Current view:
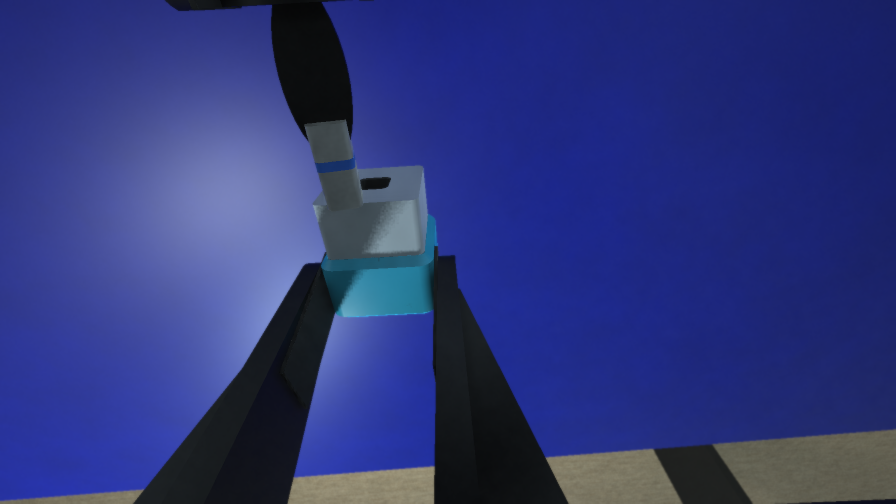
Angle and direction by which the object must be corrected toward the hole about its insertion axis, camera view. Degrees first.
11.7° clockwise
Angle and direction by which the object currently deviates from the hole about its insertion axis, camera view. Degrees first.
11.7° counterclockwise
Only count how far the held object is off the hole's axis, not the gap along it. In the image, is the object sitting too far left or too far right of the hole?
Left
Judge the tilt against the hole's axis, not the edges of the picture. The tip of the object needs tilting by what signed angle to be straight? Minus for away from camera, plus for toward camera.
+4.1°
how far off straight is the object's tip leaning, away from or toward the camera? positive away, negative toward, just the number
+4.1°
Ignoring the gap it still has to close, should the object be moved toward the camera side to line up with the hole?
No
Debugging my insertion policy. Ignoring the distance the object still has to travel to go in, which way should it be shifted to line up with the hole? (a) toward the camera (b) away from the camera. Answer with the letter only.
b
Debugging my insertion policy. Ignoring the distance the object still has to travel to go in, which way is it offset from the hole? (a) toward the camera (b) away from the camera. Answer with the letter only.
a
